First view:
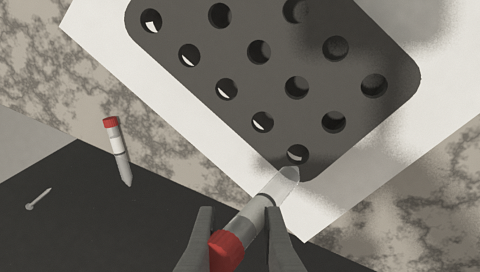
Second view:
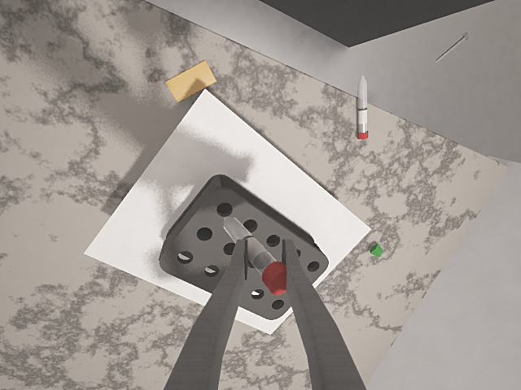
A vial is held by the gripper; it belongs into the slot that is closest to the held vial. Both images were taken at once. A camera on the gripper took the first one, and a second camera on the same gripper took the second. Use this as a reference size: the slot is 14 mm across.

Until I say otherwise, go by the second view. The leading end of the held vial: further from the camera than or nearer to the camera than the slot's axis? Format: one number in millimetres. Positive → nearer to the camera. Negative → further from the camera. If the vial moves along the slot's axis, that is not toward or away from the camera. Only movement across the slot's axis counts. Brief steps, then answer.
The second view: tip at [225, 218], slot at [224, 209]
The first view: tip at [296, 168], slot at [297, 154]
Let g be the gap along the axis, d the offset away from the second view's camera, and s the offset to the right in the second view
s ≈ -0.2 mm
In the second view it looks 7.0 mm out along the axis: 0.43 g + 0.9 d = 7.0
In the first view it looks 8.0 mm out along the axis: 0.42 g - 0.9 d + 0.14 s = 8.0
Solving: g = 17.7 mm, d = -0.7 mm
=> 0.7

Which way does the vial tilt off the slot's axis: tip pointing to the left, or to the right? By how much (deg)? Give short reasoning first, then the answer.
Tip at [225, 218]
50 mm back along its center line: [253, 249]
If it were straight, that would be at [231, 254]
The difference has a component of 22.6 px to the right
At about 1.57 px/mm, that's 22.6 / 1.57 = 14.4 mm
Its back end leans asin(14.4 / 50) = 17° that way, so its tip points to the left
=> left, 17°

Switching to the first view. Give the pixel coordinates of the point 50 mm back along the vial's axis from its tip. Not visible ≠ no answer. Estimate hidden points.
[257, 213]

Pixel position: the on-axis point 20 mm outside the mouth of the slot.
[295, 169]

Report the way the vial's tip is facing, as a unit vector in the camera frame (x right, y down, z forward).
[0.49, -0.33, 0.81]

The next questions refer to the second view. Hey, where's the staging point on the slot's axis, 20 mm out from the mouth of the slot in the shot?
[226, 220]

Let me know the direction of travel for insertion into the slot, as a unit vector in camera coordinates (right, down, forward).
[-0.21, -0.36, 0.91]

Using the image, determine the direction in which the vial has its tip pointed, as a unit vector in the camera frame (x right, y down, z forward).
[-0.49, -0.31, 0.82]

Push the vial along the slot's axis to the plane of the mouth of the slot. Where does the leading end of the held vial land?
[224, 209]

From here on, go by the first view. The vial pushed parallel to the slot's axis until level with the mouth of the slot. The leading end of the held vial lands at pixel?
[298, 155]

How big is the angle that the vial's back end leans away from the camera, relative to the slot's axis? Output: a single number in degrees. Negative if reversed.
2
